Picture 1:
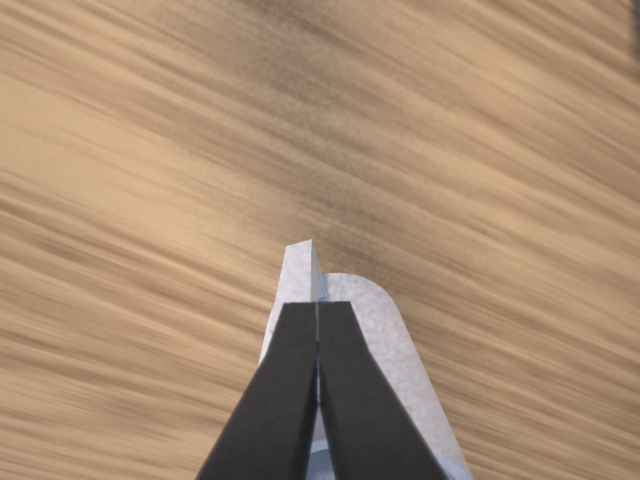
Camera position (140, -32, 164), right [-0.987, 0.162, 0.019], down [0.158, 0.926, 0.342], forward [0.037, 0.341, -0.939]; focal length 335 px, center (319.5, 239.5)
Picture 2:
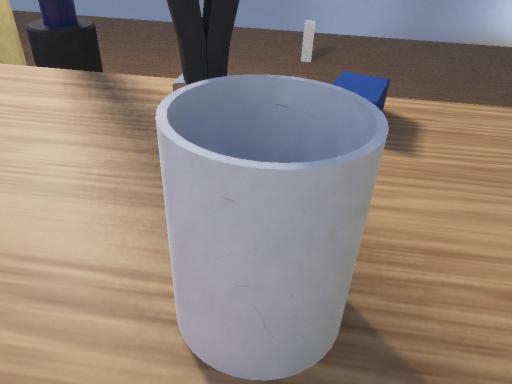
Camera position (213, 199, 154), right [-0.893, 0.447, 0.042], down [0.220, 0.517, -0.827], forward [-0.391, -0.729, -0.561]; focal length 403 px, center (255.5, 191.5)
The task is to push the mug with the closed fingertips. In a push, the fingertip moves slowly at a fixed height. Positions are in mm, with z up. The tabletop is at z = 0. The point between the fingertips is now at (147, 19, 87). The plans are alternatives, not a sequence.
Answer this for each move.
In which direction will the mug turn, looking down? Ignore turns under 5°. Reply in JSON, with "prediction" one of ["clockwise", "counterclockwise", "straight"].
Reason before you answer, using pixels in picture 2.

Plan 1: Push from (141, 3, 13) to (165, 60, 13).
Center of mass: (255, 227)
Path: (207, 190) to (203, 259)
Looking along the push, its line passes 24 mm right of the center of mass.
Pushing on the right turns it counterclockwise.
Answer: {"prediction": "counterclockwise"}

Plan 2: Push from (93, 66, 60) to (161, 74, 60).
Center of mass: (255, 227)
Path: (343, 155) to (220, 194)
Looking along the push, its line passes 8 mm right of the center of mass.
Pushing on the right turns it counterclockwise.
Answer: {"prediction": "counterclockwise"}
